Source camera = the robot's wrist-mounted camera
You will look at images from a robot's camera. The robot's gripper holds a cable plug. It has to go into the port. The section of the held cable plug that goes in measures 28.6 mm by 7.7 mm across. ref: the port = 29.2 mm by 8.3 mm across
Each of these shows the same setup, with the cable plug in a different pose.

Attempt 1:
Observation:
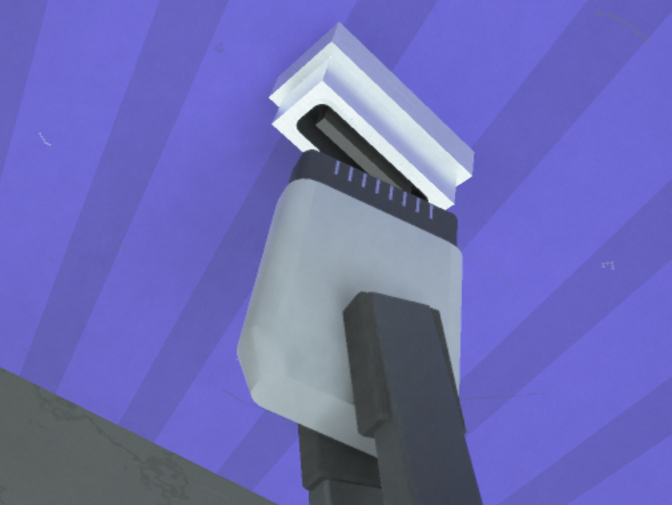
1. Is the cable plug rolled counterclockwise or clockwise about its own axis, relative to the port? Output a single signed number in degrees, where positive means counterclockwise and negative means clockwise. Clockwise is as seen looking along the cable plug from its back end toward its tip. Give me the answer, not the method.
+17
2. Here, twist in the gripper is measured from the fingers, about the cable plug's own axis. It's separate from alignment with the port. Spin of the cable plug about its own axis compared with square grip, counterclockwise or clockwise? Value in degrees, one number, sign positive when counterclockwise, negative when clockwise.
0
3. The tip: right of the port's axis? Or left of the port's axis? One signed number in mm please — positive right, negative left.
+3.2
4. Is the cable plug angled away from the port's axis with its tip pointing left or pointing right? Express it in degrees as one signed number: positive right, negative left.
-3

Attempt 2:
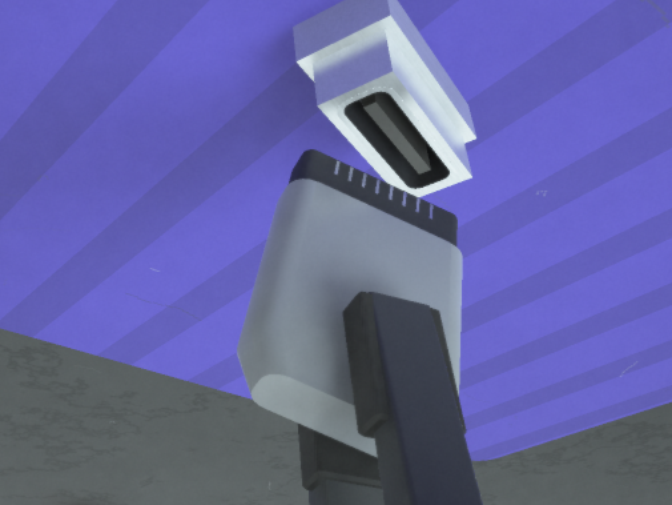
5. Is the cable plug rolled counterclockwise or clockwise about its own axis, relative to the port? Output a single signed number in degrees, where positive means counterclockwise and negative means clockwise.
+35
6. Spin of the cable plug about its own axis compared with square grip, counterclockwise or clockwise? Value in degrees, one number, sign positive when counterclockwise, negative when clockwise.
0
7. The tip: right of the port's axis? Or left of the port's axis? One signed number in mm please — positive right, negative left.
-5.6
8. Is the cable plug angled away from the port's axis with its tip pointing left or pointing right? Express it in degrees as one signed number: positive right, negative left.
+10
